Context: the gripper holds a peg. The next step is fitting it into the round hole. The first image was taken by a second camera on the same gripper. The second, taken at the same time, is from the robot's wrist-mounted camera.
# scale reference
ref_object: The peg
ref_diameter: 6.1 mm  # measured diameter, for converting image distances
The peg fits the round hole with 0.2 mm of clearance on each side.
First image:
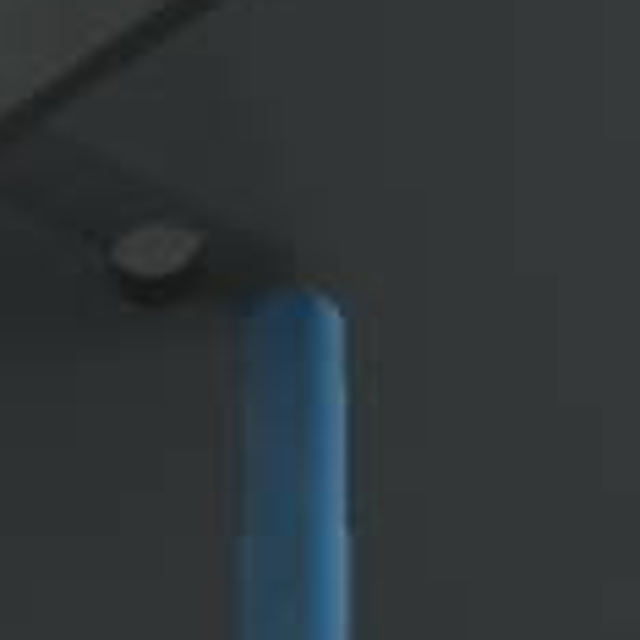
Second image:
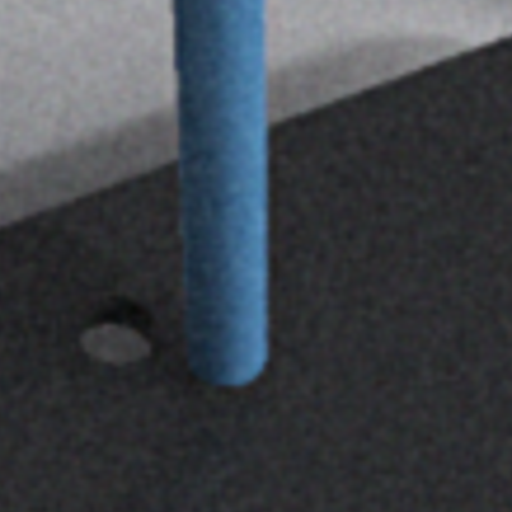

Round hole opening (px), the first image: [159, 266]
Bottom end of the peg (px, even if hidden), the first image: [295, 322]
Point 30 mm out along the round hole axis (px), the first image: [214, 561]
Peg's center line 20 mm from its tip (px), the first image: [295, 515]
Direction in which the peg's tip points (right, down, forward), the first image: [0.00, -0.71, 0.70]
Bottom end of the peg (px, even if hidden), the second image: [226, 358]
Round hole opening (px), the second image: [117, 329]
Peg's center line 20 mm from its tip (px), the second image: [223, 193]
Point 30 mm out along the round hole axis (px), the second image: [156, 75]
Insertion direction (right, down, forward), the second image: [-0.13, 0.63, 0.77]
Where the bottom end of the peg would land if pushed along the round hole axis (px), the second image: [222, 376]
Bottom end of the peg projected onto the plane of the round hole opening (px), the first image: [290, 301]
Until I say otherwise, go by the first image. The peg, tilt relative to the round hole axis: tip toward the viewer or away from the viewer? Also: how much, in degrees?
Away, 1 degree
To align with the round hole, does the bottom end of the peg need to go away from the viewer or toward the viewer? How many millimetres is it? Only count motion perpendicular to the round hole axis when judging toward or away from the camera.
Toward, 4.8 mm
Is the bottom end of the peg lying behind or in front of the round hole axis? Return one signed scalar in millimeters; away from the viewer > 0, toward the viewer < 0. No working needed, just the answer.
+4.8
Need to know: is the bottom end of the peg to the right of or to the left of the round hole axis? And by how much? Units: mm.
Right, 7.9 mm
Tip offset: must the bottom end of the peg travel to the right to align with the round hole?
No
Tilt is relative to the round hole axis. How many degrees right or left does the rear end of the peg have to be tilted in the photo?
8° right.
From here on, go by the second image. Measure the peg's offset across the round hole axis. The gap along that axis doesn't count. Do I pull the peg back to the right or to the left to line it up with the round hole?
left
